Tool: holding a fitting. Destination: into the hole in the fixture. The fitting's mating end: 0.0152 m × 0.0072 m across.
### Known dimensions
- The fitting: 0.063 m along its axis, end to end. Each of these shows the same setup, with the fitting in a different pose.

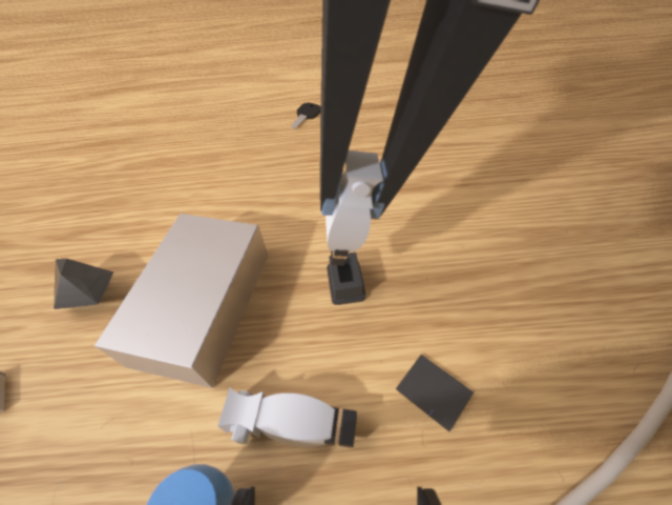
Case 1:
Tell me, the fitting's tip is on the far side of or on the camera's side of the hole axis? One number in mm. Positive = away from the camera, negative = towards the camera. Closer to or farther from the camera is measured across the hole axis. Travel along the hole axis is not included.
-2.5
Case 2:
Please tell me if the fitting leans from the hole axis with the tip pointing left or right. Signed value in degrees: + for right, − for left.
-12
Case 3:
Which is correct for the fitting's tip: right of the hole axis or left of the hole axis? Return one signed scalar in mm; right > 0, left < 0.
-4.5
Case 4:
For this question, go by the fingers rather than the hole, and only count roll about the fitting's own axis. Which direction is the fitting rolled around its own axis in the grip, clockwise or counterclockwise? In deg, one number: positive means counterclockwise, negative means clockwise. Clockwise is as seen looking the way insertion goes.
0

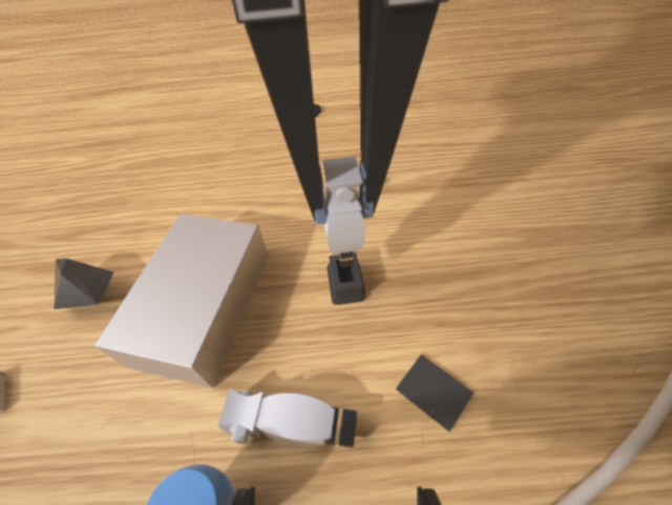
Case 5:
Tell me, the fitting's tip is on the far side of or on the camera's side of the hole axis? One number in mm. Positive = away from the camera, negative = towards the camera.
0.0
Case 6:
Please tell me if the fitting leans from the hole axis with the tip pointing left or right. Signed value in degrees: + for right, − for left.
0
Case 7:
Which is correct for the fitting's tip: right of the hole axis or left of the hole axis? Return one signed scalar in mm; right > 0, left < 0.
0.0
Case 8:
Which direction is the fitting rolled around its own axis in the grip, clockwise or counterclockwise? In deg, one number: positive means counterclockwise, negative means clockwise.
0

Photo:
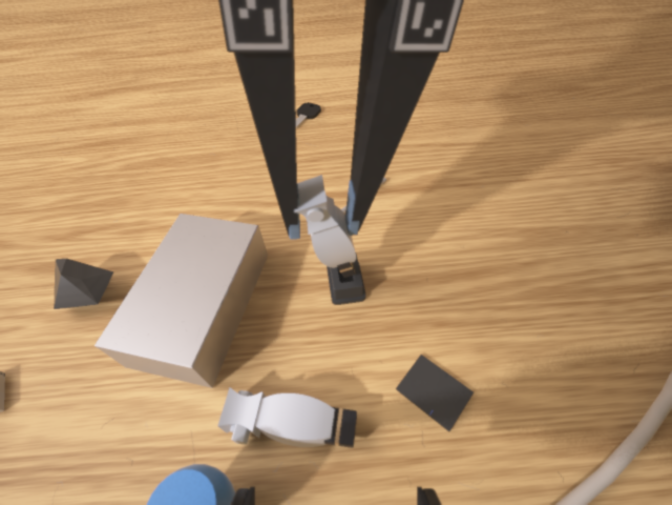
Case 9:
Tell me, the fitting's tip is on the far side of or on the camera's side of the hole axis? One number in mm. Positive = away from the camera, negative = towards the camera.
-1.6
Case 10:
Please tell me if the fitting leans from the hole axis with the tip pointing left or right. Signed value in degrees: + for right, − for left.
15
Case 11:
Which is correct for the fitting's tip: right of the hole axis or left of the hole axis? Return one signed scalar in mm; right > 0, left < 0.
1.6
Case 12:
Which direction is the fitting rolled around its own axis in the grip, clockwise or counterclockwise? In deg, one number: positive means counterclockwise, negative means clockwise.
0

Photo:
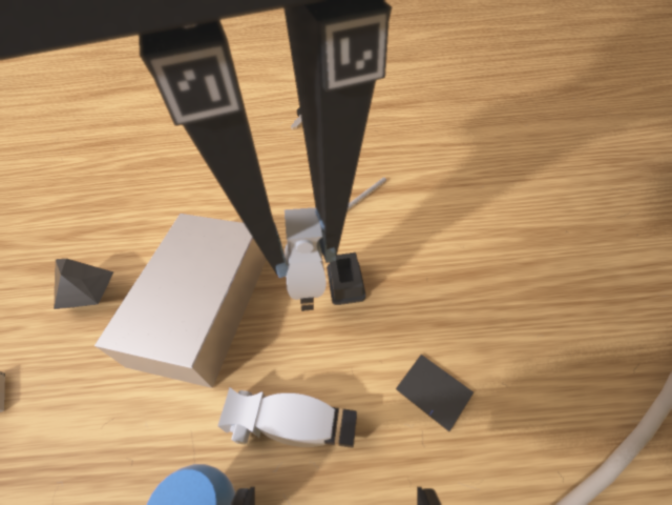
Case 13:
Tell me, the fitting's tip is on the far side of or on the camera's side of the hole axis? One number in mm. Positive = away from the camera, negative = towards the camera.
-17.5
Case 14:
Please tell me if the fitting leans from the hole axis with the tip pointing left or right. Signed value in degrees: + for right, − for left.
-5
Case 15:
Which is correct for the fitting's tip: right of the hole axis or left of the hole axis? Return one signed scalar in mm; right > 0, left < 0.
-24.7
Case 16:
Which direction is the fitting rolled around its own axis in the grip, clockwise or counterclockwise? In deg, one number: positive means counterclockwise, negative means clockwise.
-12

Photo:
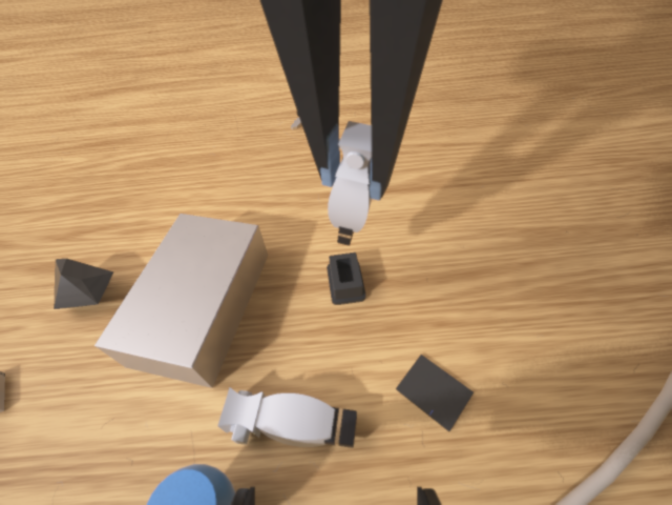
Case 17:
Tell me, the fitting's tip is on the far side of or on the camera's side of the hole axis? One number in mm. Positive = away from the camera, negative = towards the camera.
4.6
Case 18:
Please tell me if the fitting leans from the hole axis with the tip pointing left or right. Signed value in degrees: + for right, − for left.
-7
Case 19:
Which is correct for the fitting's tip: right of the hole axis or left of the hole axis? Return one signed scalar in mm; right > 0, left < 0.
1.3
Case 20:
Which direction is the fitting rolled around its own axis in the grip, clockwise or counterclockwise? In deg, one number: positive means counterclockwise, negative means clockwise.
10

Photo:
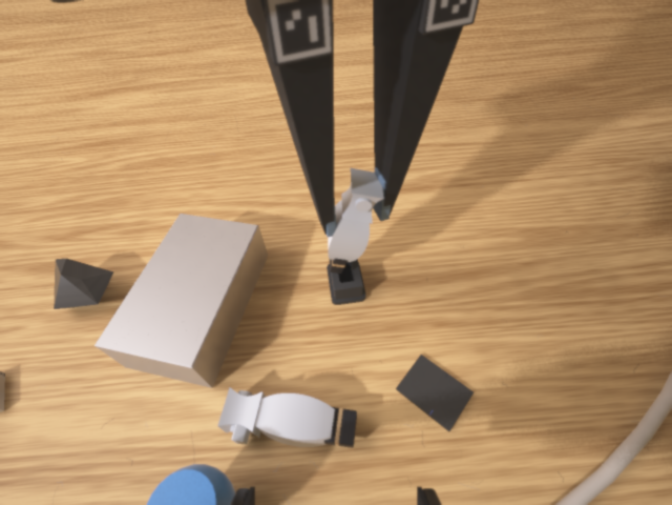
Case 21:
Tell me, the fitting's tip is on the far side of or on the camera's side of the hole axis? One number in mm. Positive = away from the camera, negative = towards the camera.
1.9
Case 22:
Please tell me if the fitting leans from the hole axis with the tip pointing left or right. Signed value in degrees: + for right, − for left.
-16
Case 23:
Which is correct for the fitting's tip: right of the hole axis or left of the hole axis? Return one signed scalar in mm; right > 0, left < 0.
-5.7
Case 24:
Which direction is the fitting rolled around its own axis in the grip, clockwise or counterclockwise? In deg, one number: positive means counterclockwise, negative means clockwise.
-20
